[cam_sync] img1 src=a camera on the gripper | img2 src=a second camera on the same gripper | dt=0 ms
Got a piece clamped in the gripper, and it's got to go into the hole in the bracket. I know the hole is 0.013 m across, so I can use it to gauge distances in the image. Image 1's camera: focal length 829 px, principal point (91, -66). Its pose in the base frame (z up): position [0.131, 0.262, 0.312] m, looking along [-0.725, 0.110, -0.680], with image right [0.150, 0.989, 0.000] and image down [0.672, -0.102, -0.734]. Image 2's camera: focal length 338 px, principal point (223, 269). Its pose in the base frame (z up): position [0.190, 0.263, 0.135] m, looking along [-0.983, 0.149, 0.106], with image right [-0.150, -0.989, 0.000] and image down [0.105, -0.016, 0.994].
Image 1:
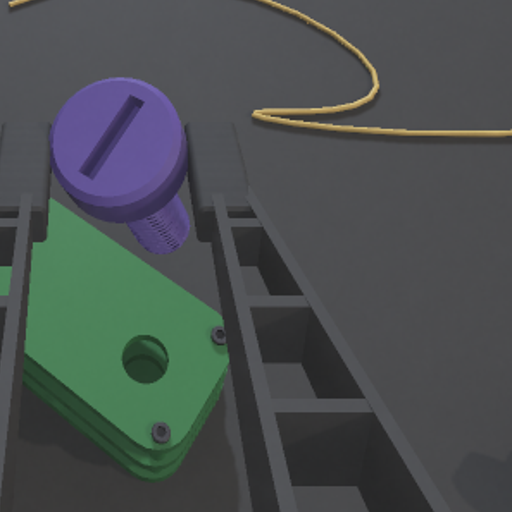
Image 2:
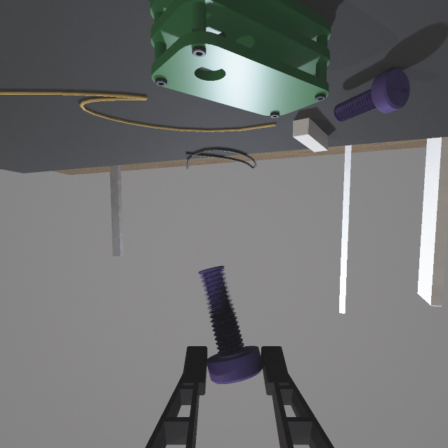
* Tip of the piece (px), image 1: (161, 226)
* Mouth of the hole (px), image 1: (145, 358)
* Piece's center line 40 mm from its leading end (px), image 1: (120, 150)
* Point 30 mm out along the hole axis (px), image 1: (150, 313)
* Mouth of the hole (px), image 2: (210, 73)
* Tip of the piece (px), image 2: (211, 268)
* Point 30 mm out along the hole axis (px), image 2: (210, 148)
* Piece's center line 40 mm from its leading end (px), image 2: (234, 360)
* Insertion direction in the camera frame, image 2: [0.00, -0.99, -0.11]
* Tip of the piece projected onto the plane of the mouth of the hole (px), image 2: (210, 70)
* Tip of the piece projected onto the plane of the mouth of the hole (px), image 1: (144, 371)

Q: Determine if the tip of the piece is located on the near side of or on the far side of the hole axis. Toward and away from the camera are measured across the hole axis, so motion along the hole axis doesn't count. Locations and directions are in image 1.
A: Near side

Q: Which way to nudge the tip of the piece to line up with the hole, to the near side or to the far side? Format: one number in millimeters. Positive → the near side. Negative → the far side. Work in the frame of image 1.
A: -3.2

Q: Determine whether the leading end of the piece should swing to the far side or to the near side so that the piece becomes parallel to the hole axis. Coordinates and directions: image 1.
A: Near side

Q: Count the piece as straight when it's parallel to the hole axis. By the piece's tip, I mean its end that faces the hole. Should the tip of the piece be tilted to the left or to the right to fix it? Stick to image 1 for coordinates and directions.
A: The tip should be tilted to the left.

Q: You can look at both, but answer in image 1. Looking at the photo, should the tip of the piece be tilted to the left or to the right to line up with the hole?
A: To the left.
